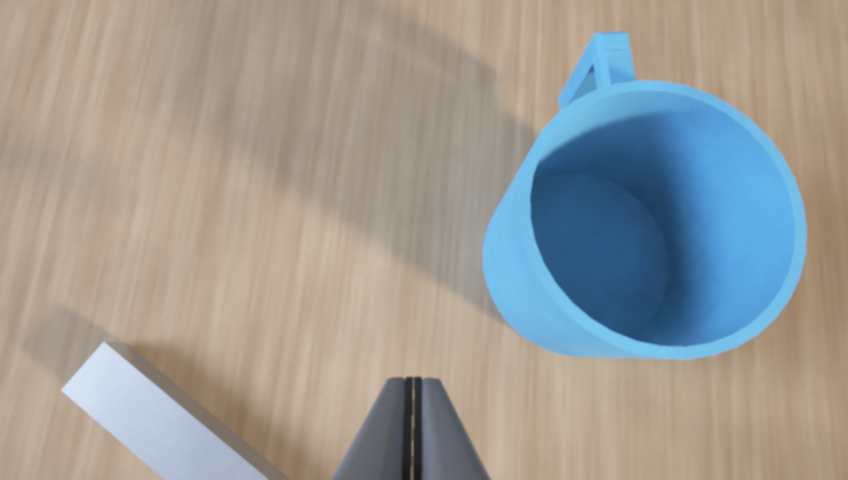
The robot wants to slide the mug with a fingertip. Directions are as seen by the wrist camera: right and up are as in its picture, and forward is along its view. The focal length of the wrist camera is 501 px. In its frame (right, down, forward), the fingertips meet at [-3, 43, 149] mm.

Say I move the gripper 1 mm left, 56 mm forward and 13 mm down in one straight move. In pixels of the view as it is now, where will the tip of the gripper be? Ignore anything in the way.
[413, 376]

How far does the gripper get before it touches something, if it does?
All the way

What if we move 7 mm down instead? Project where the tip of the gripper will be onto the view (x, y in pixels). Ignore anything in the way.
[413, 408]

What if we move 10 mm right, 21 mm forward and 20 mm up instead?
[443, 306]

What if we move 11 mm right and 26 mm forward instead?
[447, 363]

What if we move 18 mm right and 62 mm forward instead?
[459, 342]

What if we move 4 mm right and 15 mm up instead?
[427, 333]

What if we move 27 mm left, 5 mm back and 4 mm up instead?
[318, 376]
